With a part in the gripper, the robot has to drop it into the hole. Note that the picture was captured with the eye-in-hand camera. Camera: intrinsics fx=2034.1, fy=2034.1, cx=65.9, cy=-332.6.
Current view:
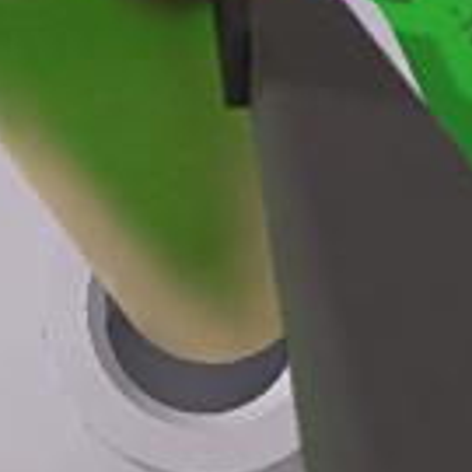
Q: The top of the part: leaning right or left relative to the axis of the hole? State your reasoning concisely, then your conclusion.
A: Tip at (213, 256)
50 mm back along its center line: (120, 87)
If it were straight, that would be at (253, 82)
The difference has a component of 128.9 px left
At about 12.32 px/mm, that's 128.9 / 12.32 = 10.5 mm
Its top leans asin(10.5 / 50) = 12° that way, so its tip points right
=> Left
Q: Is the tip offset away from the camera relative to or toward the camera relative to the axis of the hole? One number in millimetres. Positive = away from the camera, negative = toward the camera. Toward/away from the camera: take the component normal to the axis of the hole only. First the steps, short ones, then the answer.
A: Tip at (213, 256), hole at (202, 308)
Gap along the axis ≈ 16.8 mm
Pushed straight in, it lands at (202, 299)
Its miss has a component of 8.2 px away from the camera
Scale that way ≈ 9.2 px/mm
Offset = 8.2 / 9.2 = 0.9 mm
=> 0.9
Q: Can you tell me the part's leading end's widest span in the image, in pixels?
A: 209 px
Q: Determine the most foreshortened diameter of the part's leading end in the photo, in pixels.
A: 203 px
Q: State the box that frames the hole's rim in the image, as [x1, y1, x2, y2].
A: [105, 211, 301, 410]
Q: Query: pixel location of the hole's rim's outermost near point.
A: (179, 406)
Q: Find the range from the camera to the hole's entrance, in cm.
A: 23.3 cm
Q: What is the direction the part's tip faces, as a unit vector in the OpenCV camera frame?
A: [0.21, 0.52, 0.83]
